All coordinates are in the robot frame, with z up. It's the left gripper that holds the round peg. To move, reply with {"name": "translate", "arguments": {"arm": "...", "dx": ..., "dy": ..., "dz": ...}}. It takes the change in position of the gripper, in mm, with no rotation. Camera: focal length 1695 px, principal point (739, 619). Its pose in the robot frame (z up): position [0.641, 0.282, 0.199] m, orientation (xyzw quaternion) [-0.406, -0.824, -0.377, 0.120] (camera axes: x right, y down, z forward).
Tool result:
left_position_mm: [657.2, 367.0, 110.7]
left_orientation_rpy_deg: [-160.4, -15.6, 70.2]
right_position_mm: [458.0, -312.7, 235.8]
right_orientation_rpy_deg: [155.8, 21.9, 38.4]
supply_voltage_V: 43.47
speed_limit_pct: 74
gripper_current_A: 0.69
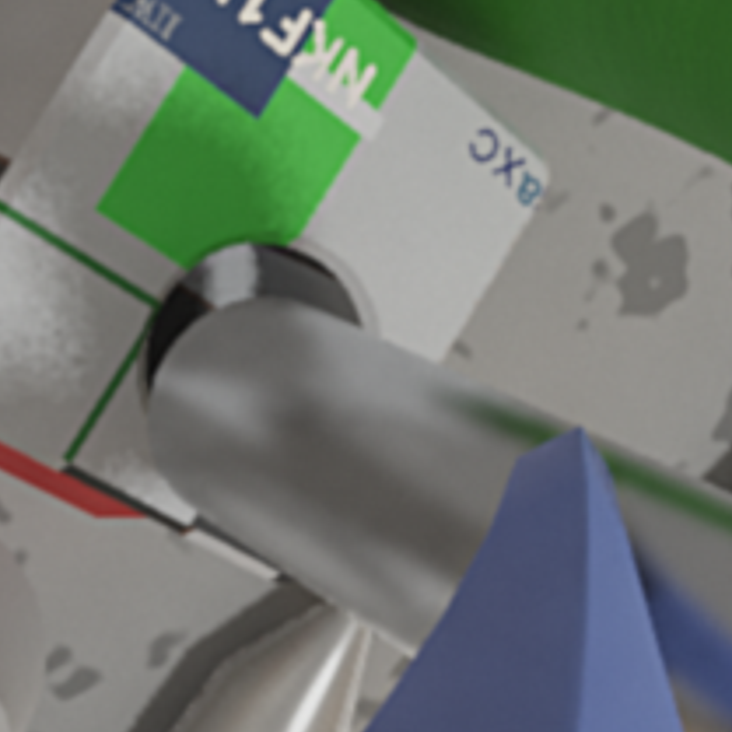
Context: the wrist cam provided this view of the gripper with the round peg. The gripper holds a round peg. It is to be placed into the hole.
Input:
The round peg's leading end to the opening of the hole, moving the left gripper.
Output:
{"name": "translate", "arguments": {"arm": "left", "dx": -2.7, "dy": 1.7, "dz": -8.4}}

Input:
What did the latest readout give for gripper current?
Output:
0.69 A
